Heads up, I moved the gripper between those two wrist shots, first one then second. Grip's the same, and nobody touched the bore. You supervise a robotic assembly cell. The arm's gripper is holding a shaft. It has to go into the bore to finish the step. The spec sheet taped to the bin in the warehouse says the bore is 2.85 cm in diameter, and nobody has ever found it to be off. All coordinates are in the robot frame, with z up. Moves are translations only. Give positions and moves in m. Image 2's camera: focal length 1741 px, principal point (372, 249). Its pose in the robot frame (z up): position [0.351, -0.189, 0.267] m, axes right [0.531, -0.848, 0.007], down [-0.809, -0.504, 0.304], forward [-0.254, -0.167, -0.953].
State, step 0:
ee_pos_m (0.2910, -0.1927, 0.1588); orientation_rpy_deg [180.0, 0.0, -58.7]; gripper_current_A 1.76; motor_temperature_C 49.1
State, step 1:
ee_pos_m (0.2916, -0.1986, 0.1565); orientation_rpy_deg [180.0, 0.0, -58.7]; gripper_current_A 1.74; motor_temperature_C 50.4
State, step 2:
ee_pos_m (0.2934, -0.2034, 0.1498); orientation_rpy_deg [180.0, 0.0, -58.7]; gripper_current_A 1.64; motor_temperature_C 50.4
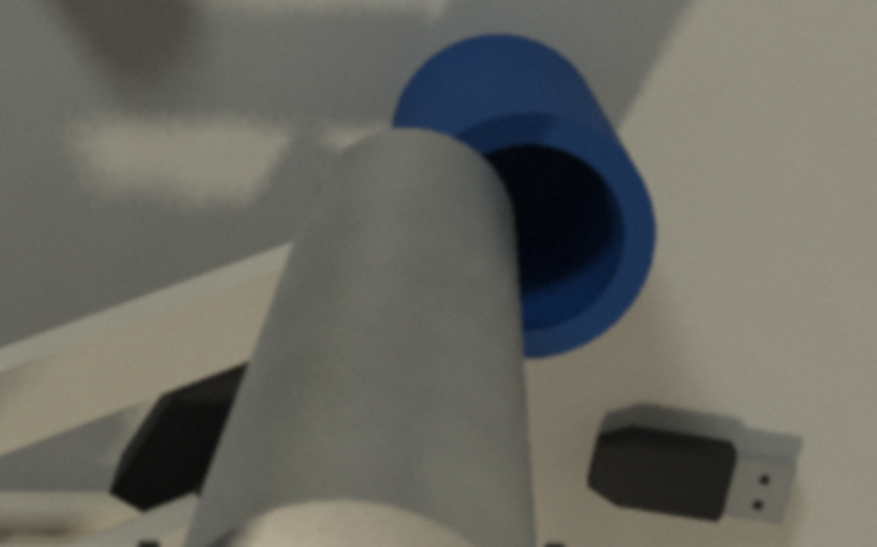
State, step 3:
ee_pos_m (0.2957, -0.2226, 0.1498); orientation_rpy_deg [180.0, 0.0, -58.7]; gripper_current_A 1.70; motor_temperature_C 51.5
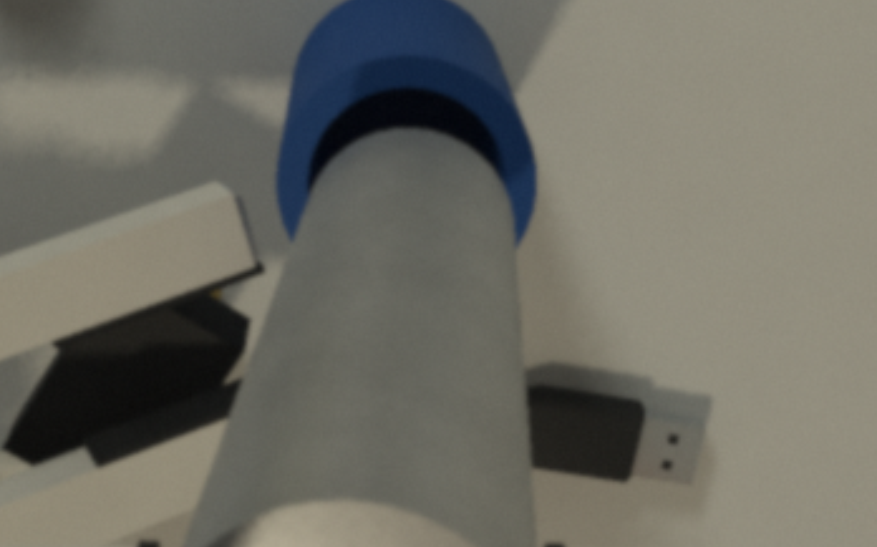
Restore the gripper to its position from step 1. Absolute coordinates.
(0.2916, -0.1986, 0.1565)

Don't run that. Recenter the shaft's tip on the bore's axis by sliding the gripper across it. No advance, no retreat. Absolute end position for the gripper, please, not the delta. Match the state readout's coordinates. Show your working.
Now at (0.2957, -0.2226, 0.1498)
Move by (0.0015, 0.0007, 0.0000)
x: 0.2957 + 0.0015 = 0.2972
y: -0.2226 + 0.0007 = -0.2219
z: 0.1498 + 0.0000 = 0.1498
Final answer: (0.2972, -0.2219, 0.1498)

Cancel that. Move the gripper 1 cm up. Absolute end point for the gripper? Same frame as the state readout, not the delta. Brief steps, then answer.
Now at (0.2957, -0.2226, 0.1498)
Move by (0.0000, 0.0000, 0.0100)
x: 0.2957 + 0.0000 = 0.2957
y: -0.2226 + 0.0000 = -0.2226
z: 0.1498 + 0.0100 = 0.1598
Final answer: (0.2957, -0.2226, 0.1598)
